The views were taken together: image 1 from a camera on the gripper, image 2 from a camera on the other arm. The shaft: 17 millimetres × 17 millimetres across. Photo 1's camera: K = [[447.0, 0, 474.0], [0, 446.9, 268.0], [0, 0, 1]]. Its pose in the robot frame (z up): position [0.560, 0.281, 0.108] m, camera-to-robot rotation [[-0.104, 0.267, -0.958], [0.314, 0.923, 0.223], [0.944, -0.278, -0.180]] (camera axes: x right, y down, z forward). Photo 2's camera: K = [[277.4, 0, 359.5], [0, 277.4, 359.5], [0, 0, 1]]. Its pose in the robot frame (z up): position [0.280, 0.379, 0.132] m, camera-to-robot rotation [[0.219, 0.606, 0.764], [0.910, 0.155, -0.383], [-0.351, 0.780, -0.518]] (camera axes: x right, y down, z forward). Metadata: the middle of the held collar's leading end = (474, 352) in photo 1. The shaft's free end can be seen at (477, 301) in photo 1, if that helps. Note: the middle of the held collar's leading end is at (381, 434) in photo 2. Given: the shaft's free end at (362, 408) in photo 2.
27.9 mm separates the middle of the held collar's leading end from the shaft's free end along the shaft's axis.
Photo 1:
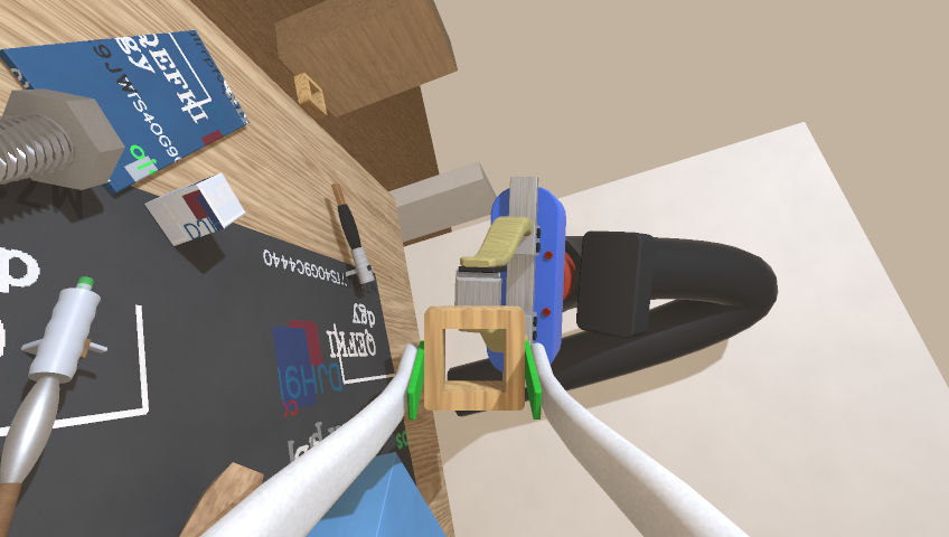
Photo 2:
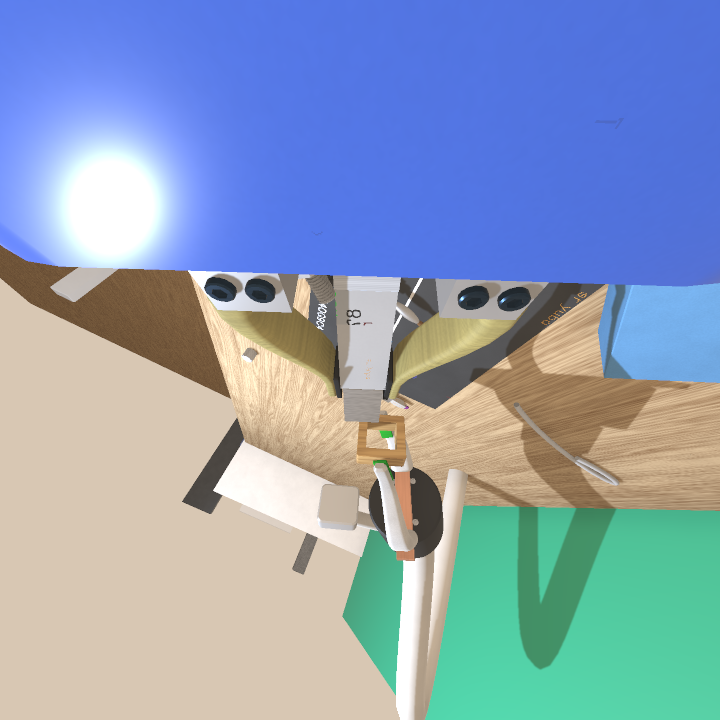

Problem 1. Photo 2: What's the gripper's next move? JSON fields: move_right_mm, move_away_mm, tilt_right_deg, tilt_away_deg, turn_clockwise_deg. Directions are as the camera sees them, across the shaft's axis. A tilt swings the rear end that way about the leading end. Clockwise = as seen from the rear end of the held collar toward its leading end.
{"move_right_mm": -12.2, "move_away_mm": -1.7, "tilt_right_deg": 0, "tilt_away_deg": 0, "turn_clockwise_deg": 2}
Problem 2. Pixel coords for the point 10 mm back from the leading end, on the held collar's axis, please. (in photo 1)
(474, 360)
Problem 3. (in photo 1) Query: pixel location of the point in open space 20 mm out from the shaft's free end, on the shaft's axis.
(478, 308)
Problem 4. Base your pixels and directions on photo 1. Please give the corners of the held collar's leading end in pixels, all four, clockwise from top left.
(427, 305), (521, 305), (520, 397), (428, 397)
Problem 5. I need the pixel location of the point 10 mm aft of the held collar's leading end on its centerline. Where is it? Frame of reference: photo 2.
(380, 442)
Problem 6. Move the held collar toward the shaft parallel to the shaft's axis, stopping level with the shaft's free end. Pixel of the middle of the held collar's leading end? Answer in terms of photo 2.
(385, 408)
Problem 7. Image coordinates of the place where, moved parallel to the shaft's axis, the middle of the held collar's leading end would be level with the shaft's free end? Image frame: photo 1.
(474, 334)
